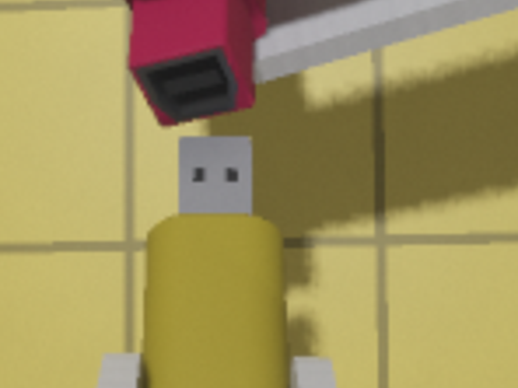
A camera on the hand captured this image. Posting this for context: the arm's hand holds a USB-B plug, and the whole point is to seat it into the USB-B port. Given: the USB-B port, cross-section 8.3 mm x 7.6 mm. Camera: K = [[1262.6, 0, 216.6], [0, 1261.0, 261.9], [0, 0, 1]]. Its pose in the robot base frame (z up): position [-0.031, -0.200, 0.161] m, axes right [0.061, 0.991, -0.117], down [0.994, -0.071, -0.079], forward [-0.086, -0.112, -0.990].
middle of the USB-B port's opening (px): (192, 87)
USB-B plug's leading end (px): (214, 155)
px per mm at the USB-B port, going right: 9.0
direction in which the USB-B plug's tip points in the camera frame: [0.00, -0.82, 0.57]
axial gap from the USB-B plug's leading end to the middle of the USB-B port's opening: 2.8 mm
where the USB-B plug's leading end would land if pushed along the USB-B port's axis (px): (214, 137)
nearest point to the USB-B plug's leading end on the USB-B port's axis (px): (191, 105)

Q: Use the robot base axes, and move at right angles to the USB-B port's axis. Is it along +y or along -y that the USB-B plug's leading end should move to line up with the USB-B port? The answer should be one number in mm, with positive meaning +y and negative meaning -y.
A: -1.4

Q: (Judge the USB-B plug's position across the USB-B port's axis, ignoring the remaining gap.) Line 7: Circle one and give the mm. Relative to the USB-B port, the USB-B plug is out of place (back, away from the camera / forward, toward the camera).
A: Back, away from the camera, 7.9 mm

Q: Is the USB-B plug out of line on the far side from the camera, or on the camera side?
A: On the far side from the camera, 7.9 mm.

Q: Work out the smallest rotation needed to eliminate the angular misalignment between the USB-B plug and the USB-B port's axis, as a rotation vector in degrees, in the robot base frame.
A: [0, -4, 0]

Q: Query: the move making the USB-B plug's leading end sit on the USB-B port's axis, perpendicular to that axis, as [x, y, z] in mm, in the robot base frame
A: [-4.5, -1.4, 6.9]

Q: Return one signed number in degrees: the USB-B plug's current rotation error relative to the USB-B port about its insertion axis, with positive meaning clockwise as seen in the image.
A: 20

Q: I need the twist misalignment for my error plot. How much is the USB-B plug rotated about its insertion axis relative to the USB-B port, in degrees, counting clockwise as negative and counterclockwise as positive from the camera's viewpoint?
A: -20°

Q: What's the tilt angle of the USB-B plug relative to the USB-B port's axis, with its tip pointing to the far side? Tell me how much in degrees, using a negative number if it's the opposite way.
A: -3

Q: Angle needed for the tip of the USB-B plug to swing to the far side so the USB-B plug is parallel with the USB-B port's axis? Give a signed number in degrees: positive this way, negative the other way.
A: 3

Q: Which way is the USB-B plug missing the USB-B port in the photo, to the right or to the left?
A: It's missing it to the right.

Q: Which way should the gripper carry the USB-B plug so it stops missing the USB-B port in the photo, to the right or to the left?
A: It should carry it to the left.
